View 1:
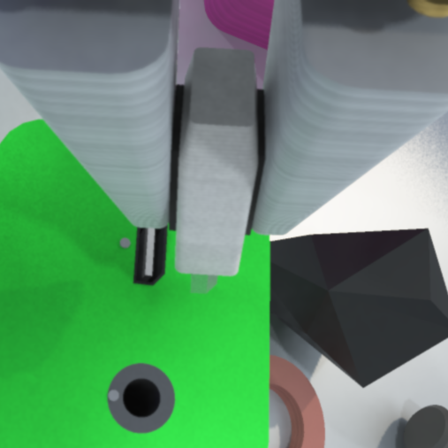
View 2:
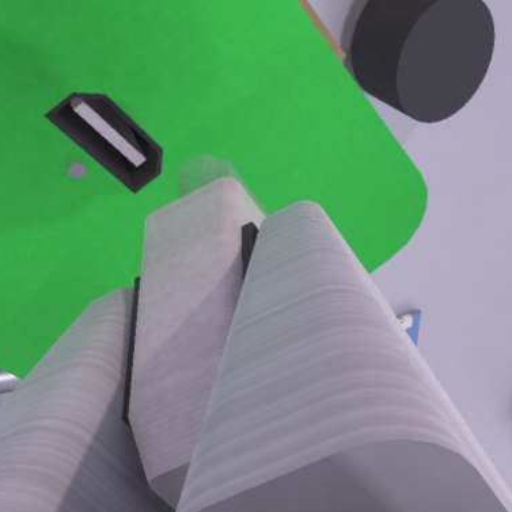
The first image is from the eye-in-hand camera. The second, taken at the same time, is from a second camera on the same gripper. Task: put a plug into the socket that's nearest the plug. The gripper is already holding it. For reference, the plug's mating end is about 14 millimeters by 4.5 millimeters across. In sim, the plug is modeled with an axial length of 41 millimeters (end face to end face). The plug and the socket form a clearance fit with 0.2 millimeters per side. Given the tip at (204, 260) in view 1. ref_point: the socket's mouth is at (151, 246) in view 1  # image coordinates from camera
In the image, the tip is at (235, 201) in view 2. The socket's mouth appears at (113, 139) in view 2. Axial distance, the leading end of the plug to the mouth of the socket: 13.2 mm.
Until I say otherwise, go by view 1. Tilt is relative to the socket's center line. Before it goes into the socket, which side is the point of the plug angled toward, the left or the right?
It's angled toward the right.
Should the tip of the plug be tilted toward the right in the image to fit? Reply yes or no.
no
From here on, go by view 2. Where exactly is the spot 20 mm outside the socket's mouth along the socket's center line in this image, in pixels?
(172, 257)
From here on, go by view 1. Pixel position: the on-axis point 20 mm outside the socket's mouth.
(177, 210)
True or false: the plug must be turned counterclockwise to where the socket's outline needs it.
True
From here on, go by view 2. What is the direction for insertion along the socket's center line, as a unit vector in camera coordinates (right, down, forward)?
[-0.44, -0.69, 0.58]
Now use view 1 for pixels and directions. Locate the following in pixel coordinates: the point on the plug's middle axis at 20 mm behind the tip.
(212, 189)
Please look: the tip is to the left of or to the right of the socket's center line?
Right
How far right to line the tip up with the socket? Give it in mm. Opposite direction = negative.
-6.8
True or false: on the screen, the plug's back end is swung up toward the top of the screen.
True
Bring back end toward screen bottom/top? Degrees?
Toward screen bottom, 16°
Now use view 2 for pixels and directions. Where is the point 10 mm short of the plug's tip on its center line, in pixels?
(236, 260)
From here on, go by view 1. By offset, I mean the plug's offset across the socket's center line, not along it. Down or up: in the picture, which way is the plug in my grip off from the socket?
down
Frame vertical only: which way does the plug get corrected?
Toward the top
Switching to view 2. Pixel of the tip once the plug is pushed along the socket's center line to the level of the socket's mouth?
(193, 130)
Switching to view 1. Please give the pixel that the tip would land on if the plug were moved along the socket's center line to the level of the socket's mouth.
(184, 279)
